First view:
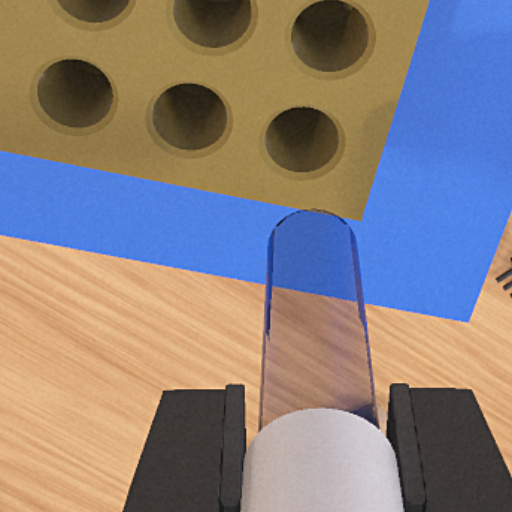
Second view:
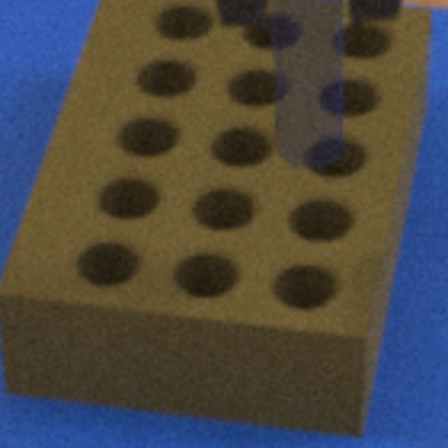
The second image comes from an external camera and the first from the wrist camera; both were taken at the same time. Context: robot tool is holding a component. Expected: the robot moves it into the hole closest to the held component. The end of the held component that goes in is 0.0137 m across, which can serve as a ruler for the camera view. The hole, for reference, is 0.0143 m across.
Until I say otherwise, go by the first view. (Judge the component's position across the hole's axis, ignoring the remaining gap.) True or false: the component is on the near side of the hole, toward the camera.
True
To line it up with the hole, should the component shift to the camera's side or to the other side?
the other side
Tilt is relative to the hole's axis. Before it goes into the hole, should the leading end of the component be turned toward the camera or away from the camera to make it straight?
toward
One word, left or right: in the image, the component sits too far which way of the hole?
right
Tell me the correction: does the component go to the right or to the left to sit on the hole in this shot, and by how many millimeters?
To the left, 0.7 millimeters
